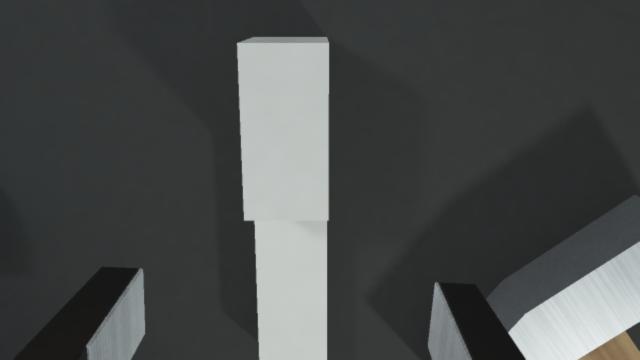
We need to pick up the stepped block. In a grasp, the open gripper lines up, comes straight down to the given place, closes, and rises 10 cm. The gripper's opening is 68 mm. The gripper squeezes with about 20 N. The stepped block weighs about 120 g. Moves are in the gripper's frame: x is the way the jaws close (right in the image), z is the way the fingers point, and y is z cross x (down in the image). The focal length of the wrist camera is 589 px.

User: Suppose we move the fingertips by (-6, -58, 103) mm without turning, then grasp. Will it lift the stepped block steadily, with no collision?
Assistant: Yes.

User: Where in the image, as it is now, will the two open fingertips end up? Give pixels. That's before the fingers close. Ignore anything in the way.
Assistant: (202, 34) and (382, 43)

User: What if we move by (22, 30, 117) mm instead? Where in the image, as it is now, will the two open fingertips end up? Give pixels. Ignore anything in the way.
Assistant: (272, 241) and (425, 248)
